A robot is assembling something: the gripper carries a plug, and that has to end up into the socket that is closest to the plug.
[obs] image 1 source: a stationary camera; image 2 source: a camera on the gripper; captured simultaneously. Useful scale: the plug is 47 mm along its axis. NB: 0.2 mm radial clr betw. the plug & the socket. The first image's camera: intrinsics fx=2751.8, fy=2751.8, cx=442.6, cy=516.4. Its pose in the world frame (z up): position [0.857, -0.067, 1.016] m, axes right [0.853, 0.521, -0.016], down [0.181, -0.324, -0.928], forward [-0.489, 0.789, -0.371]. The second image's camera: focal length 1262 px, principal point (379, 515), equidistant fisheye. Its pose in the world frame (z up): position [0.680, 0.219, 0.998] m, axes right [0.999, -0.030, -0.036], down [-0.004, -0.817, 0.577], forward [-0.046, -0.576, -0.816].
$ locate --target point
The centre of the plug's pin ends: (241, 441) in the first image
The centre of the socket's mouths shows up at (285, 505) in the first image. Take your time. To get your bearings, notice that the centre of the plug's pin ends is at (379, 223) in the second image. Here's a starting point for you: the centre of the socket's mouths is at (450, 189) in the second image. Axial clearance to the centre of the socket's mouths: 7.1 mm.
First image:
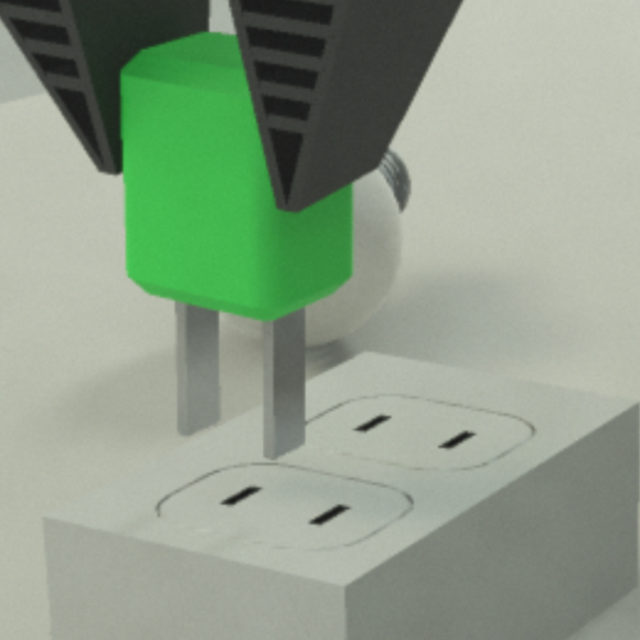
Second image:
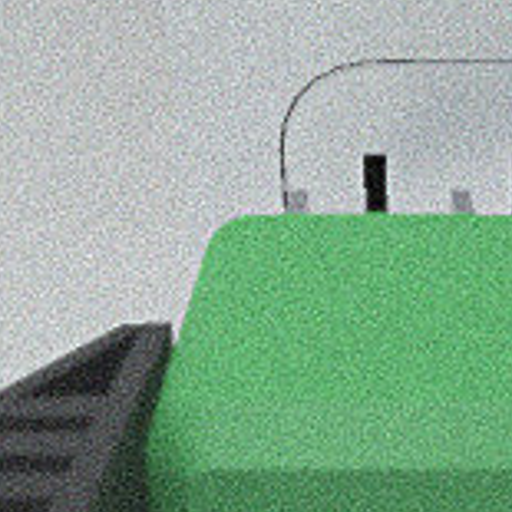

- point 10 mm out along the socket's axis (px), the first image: (281, 426)
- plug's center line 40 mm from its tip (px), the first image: (237, 111)
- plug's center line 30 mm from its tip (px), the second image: (379, 410)
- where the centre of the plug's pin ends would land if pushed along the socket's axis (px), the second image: (382, 192)
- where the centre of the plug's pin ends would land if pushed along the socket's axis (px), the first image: (244, 497)

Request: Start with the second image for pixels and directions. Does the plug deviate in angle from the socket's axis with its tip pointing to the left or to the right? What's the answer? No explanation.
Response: left

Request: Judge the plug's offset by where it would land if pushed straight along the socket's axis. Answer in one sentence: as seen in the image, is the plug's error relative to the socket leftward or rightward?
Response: Its error is leftward.

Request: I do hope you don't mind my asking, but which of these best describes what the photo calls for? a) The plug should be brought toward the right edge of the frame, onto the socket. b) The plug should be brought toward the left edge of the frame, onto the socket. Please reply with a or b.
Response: a
